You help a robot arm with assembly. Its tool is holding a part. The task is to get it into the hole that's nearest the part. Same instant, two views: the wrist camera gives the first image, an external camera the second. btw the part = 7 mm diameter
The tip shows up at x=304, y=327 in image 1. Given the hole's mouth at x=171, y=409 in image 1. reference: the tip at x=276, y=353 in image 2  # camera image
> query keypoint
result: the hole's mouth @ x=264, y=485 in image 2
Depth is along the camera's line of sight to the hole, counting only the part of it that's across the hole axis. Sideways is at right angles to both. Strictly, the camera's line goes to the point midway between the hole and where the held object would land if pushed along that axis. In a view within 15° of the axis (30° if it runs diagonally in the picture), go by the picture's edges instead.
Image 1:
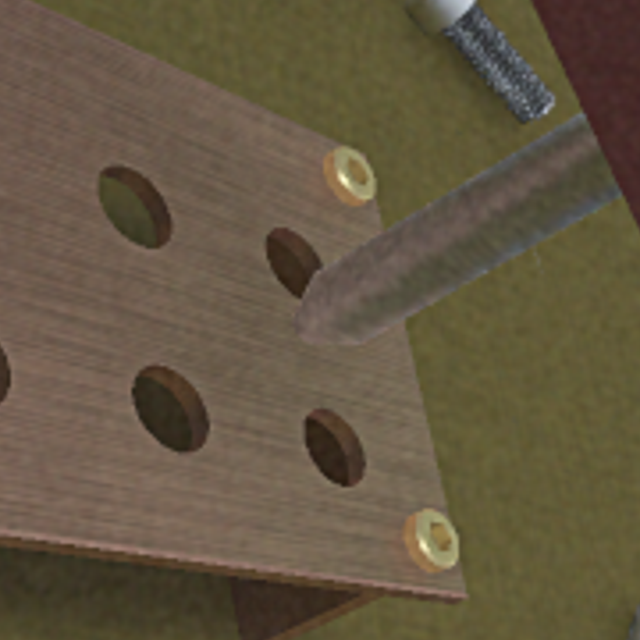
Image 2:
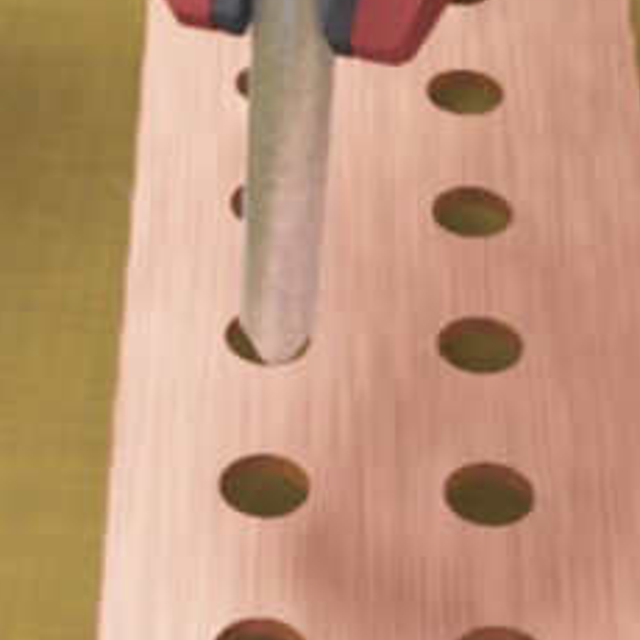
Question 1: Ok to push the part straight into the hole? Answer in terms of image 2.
Yes. It's lined up and straight, so guide it straight in.
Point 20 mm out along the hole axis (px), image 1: x=333, y=315
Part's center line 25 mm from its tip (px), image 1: x=531, y=195
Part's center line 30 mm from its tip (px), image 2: x=292, y=78
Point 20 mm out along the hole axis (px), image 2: x=272, y=323
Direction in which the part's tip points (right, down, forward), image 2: [-0.05, 0.72, 0.69]
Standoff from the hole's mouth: 16.7 mm
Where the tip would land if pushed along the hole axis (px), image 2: x=269, y=486
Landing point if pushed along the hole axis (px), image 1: x=171, y=404
